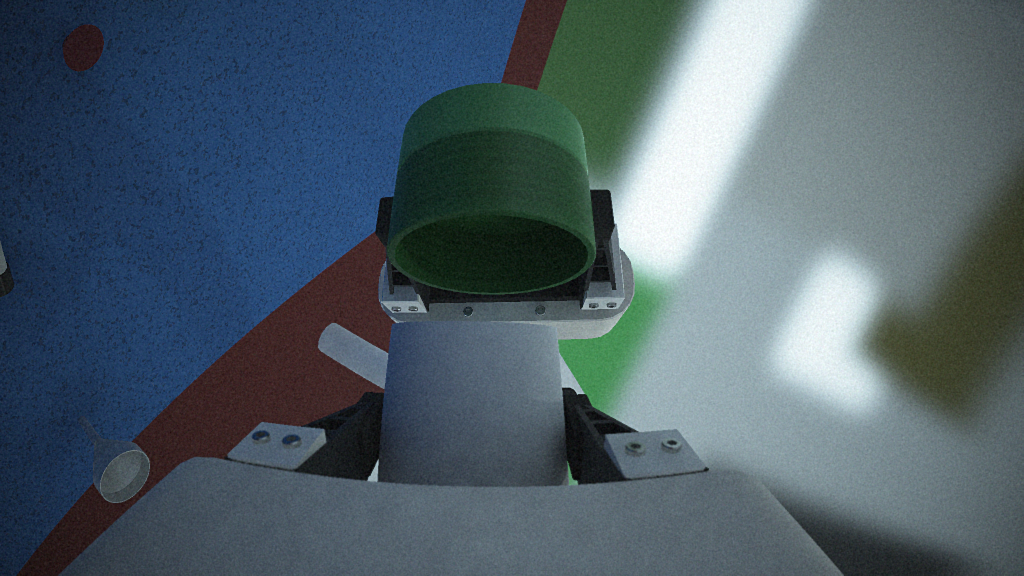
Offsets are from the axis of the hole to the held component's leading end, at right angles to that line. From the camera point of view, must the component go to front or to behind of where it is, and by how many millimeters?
To front, 3.6 mm
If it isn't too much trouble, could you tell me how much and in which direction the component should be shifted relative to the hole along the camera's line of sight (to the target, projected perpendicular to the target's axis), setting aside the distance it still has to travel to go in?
3.6 mm toward the camera
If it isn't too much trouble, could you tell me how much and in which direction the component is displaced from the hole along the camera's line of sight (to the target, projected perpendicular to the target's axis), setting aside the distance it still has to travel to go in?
3.6 mm away from the camera
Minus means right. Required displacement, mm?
-5.0 mm
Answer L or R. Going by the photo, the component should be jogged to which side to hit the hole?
R
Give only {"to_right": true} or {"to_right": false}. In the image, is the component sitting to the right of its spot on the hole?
{"to_right": false}
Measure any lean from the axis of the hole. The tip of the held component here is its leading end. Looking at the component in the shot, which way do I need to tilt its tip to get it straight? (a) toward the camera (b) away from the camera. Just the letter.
b
